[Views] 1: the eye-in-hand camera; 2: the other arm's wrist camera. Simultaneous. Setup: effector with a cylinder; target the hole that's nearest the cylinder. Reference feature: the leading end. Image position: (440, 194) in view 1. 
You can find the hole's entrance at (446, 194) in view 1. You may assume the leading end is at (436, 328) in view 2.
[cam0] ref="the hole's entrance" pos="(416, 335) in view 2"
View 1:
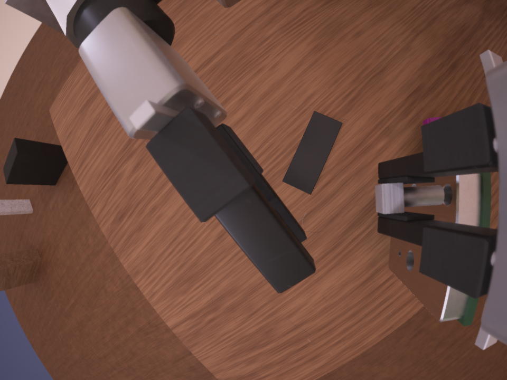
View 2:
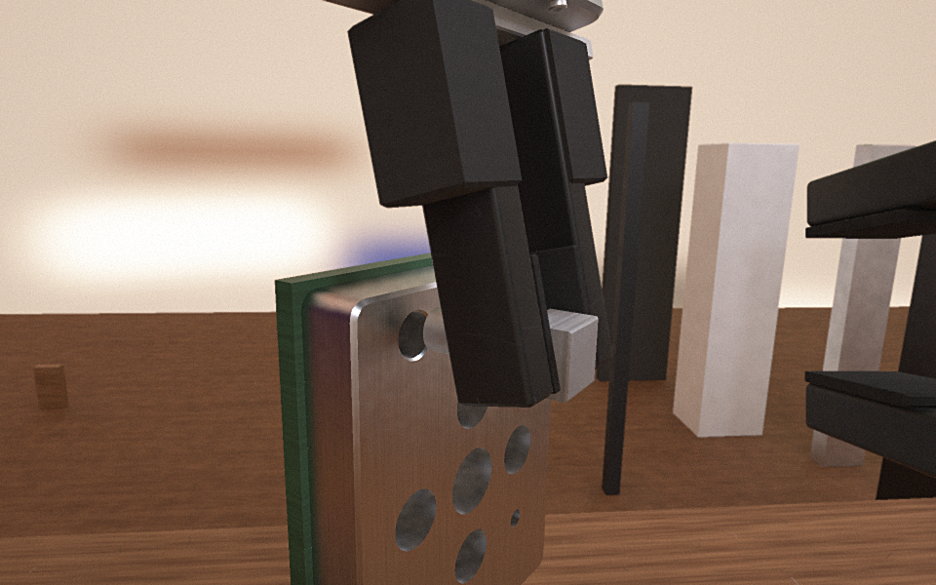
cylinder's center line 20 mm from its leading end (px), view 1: (412, 196)
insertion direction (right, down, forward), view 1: [0.97, 0.00, -0.24]
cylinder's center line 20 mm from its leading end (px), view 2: (500, 341)
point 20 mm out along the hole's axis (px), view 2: (474, 349)
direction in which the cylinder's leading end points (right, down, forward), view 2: [-0.84, -0.13, 0.53]
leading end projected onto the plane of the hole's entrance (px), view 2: (415, 324)
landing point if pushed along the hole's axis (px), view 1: (449, 194)

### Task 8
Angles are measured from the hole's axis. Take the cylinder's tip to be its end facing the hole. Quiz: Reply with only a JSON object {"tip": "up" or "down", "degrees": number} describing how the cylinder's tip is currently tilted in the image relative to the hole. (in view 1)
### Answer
{"tip": "up", "degrees": 3}

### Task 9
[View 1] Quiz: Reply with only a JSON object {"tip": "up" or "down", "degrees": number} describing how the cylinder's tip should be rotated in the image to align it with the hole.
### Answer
{"tip": "down", "degrees": 3}

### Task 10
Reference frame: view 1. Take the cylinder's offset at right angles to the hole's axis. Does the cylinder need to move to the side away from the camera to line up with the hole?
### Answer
Yes

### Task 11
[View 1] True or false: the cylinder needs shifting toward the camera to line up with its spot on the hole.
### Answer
False

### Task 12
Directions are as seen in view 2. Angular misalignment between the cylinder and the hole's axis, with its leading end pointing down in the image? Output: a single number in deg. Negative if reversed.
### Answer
1
